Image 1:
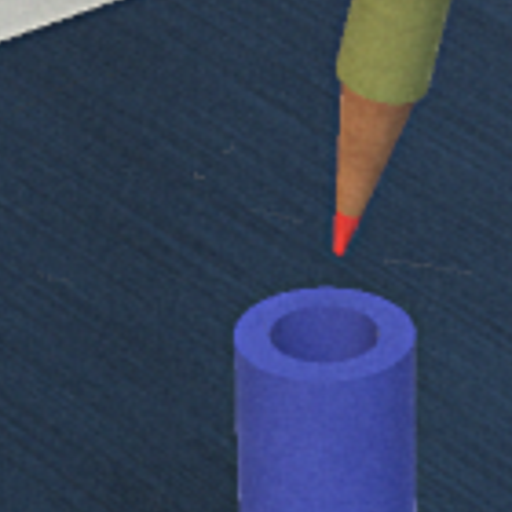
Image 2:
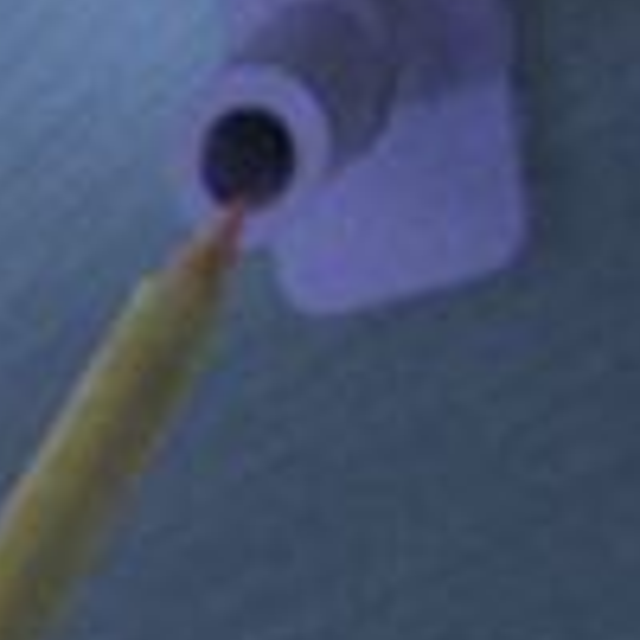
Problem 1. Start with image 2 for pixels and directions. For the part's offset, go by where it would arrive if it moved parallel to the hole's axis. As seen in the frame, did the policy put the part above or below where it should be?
Below

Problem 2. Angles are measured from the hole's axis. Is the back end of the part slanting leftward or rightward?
It slants leftward.

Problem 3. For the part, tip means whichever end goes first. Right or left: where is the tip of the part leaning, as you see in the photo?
right

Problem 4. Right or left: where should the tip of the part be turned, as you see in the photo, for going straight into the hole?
left

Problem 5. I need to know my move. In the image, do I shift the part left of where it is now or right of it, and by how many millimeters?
Left of it, 2.2 mm

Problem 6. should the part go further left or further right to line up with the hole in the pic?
further left

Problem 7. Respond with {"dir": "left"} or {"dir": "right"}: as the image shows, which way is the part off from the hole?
{"dir": "right"}

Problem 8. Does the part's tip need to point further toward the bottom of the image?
Yes

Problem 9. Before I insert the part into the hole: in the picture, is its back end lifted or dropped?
Dropped

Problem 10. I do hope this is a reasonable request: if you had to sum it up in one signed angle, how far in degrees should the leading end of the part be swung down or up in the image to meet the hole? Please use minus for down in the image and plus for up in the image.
-12.6°
